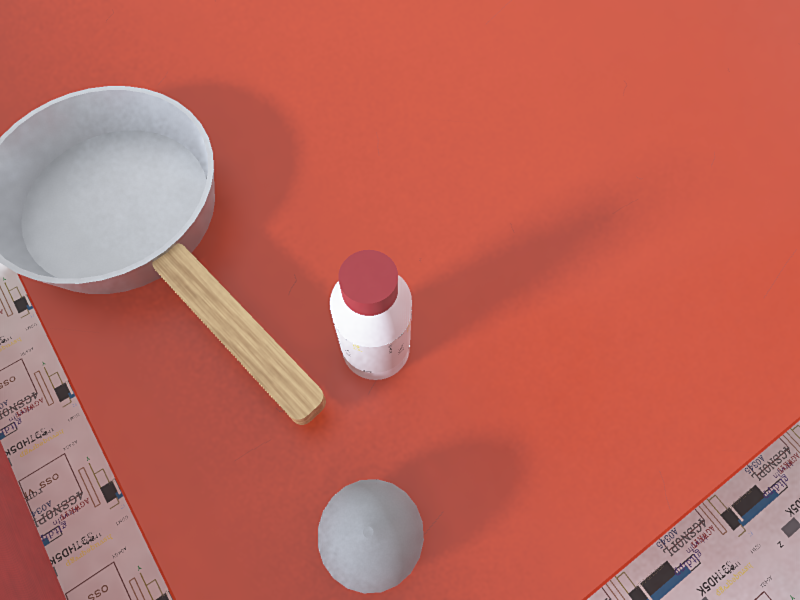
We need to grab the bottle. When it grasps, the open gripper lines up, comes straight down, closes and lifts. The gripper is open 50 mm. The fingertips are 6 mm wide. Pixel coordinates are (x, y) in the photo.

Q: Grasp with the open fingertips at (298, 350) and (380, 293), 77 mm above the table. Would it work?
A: No
